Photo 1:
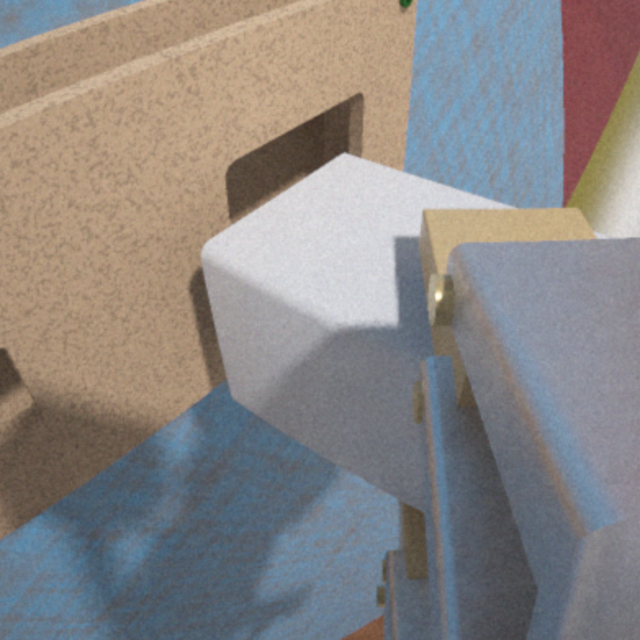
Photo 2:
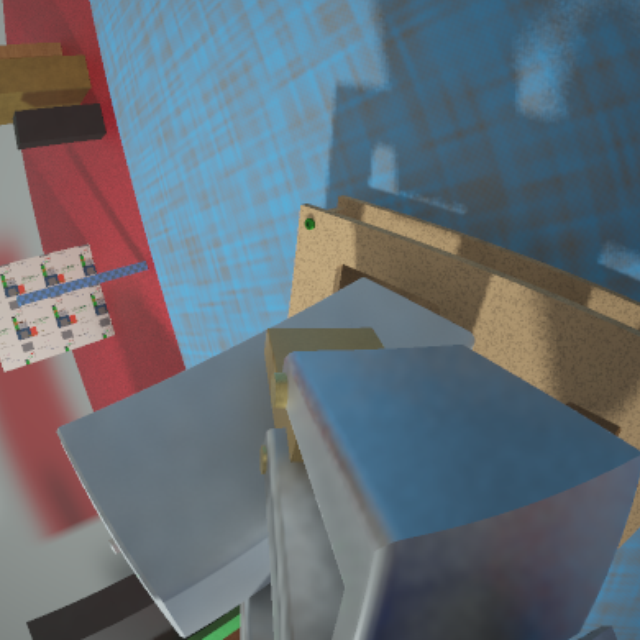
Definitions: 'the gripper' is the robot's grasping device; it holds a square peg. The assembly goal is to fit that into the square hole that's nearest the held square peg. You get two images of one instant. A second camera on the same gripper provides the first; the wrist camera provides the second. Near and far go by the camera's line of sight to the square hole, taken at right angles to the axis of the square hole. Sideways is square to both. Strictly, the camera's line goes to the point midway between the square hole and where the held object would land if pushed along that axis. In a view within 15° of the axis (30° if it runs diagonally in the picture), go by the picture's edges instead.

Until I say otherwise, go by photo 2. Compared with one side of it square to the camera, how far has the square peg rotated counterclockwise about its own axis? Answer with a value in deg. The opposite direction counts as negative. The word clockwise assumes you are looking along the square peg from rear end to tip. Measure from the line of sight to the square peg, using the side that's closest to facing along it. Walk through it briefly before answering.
Across its tip, its midline runs from (353, 328) to (453, 388)
Square to the camera, that would run from (361, 310) to (439, 404)
So it's rolled about 25° counterclockwise
=> 25
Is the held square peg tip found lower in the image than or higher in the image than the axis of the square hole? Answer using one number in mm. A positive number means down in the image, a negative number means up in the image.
10.8
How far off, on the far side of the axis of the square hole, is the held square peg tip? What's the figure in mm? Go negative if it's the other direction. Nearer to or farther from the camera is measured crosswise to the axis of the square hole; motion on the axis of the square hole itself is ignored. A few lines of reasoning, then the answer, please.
Photo 2: tip at (401, 357), square hole at (374, 335)
Photo 1: tip at (288, 277), square hole at (303, 205)
Let g be the gap along the axis, d the offset away from photo 2's camera, and s the offset downward in photo 2
s ≈ 10.8 mm
In photo 2 it looks -3.0 mm out along the axis: 0.63 g + 0.77 d - 0.05 s = -3.0
In photo 1 it looks 4.3 mm out along the axis: 0.84 g - 0.15 d - 0.52 s = 4.3
Solving: g = 9.8 mm, d = -11.2 mm
=> -11.2
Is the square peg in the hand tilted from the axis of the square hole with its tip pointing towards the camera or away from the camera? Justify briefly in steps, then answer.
If it were straight, the square peg would be seen about 38° from end-on
It's seen about 44° from end-on
Its rear end leans 44 - 38 = 6° away from the camera, so its tip points towards the camera
=> towards
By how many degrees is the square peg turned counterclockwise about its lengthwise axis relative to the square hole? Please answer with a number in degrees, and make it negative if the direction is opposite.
-2
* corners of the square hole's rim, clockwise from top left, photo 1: (223, 166), (364, 89), (358, 231), (242, 319)
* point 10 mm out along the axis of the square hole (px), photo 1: (339, 224)
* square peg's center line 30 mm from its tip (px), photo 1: (422, 340)
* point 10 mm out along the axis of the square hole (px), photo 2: (358, 347)
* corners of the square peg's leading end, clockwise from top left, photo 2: (362, 277), (475, 335), (433, 430), (343, 371)
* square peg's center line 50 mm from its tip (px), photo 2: (279, 452)
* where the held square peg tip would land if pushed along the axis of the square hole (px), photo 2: (415, 344)
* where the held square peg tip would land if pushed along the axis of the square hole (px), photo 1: (253, 254)
